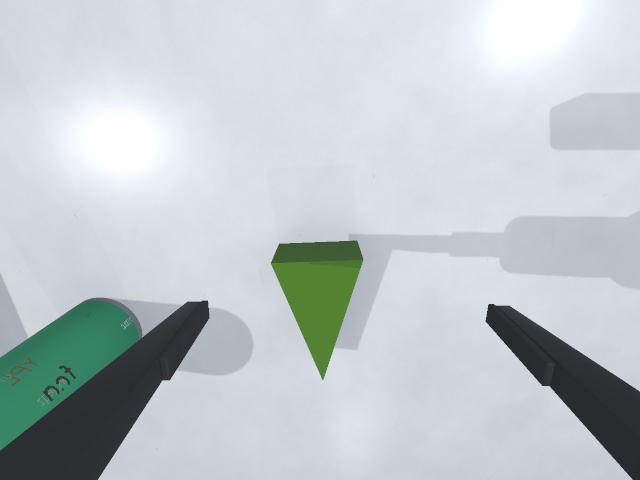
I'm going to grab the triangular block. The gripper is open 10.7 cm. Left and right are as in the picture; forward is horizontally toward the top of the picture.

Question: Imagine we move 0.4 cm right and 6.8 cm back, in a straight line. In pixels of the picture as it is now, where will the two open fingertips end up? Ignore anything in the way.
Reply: (232, 446) and (474, 450)

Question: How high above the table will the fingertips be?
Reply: 10.3 cm

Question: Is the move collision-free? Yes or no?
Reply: Yes
